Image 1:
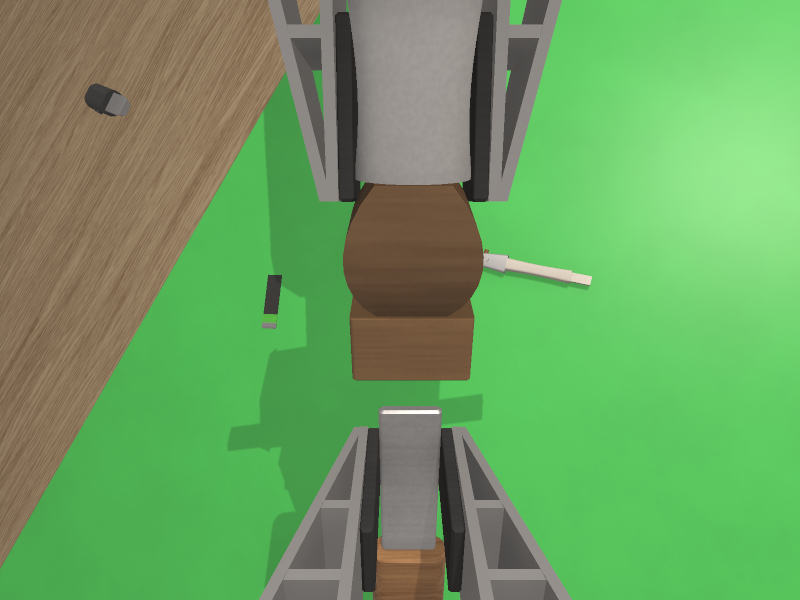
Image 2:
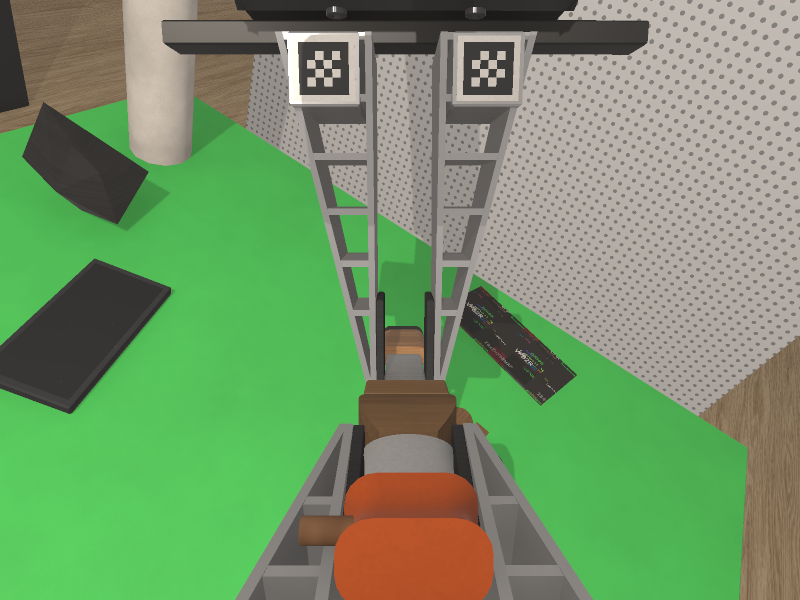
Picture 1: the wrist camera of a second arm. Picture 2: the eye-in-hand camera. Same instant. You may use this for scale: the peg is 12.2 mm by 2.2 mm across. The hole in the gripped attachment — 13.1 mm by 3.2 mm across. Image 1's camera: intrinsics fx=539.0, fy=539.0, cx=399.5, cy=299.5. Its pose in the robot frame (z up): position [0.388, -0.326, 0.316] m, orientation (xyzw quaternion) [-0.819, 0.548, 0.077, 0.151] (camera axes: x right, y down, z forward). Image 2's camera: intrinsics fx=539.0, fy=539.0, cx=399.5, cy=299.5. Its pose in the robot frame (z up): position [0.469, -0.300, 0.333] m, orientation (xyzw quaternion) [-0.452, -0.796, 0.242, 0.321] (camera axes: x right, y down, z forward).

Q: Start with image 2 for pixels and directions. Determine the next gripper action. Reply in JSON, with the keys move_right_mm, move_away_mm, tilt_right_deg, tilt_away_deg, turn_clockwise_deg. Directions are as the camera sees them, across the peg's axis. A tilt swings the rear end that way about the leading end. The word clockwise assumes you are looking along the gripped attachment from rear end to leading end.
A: {"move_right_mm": 0.0, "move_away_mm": 0.0, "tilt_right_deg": 0, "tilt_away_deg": 0, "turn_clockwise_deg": 0}
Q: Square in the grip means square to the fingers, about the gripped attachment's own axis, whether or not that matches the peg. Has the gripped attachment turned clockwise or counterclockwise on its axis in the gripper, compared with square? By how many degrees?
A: 0 deg
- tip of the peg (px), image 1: [410, 407]
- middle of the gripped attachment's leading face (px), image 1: [410, 363]
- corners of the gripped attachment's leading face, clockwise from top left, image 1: [356, 347], [464, 347], [470, 381], [352, 381]
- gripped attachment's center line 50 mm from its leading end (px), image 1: [414, 64]
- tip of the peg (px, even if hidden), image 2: [405, 388]
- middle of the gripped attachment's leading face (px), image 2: [405, 399]
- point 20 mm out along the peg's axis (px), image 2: [406, 411]
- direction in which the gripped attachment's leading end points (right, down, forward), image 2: [0.00, -0.12, 0.99]
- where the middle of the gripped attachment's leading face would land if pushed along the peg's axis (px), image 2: [405, 388]
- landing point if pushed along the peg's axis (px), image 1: [410, 407]
